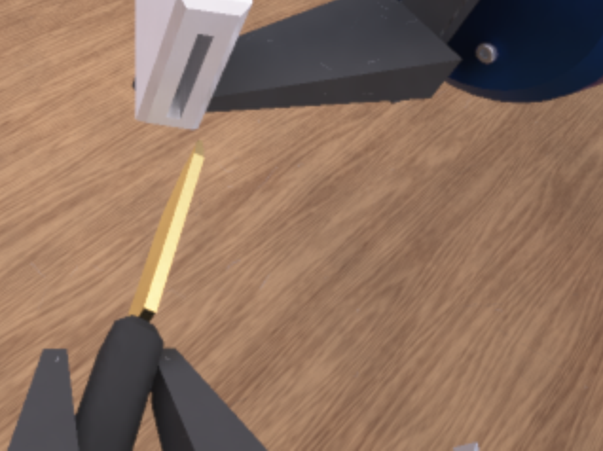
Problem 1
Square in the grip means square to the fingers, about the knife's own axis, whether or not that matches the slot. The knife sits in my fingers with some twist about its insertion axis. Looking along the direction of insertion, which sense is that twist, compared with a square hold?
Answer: Clockwise
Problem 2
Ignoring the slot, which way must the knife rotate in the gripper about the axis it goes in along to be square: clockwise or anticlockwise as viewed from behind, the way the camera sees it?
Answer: anticlockwise
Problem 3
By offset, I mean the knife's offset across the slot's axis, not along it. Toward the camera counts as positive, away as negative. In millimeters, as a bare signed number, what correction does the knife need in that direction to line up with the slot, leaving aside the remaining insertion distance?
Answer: 12.7
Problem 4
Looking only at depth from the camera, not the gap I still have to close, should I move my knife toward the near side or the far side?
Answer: Toward the near side.
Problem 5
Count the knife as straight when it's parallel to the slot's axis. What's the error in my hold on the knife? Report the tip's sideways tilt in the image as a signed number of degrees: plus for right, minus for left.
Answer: 18°
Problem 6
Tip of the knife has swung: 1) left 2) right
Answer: 2
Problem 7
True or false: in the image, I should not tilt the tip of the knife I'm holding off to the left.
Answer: False
